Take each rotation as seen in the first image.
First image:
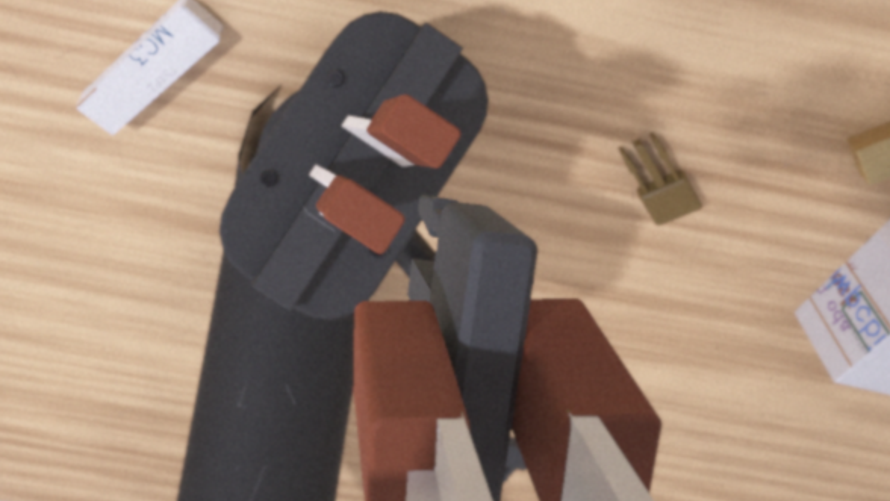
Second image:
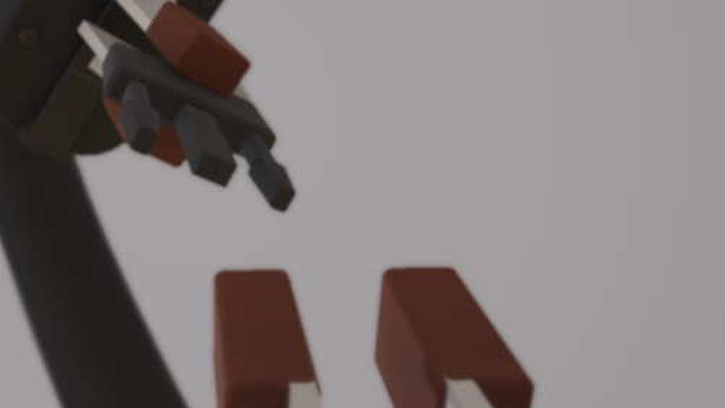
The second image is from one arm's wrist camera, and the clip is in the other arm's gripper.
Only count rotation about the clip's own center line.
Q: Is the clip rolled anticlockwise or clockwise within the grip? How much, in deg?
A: clockwise, 7°
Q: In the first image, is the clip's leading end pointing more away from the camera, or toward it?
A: away
